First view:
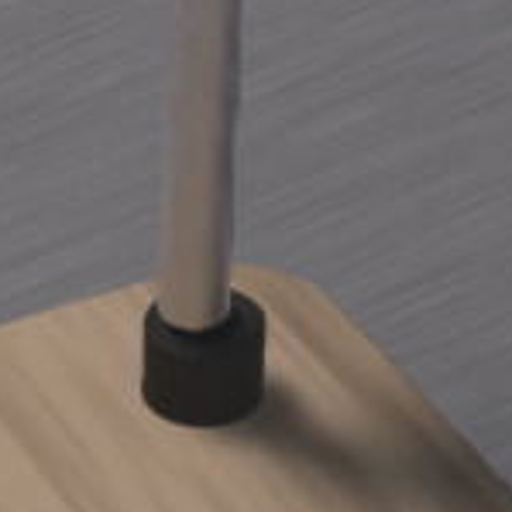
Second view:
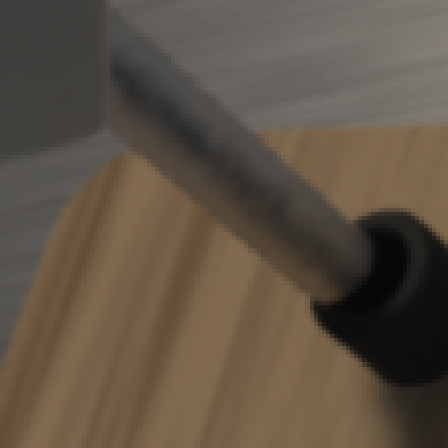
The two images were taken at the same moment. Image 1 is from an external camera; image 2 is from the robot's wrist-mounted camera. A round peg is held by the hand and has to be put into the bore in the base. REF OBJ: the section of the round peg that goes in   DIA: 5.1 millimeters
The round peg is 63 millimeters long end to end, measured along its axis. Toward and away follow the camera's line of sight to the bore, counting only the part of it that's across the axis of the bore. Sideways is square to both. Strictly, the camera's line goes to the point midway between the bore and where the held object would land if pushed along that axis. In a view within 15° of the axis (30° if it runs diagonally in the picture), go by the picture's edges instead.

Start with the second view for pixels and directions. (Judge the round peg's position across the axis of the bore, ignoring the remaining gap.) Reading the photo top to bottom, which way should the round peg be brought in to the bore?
Toward the top
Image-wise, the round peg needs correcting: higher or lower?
Higher
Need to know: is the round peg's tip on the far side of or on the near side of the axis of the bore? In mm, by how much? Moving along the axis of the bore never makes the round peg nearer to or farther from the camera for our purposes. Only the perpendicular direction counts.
1 mm to the far side
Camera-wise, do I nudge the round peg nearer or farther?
nearer
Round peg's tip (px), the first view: (194, 308)
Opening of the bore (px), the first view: (205, 317)
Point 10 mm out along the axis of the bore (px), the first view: (210, 204)
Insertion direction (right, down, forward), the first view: [0.08, 0.73, 0.68]
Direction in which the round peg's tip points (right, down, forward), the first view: [0.08, 0.73, 0.68]
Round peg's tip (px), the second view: (336, 265)
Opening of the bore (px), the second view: (367, 271)
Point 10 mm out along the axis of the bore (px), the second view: (274, 188)
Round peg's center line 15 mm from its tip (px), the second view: (189, 136)
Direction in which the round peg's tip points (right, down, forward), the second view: [0.49, 0.42, 0.77]
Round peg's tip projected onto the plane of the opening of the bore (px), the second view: (349, 276)
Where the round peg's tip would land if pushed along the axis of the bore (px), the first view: (193, 324)
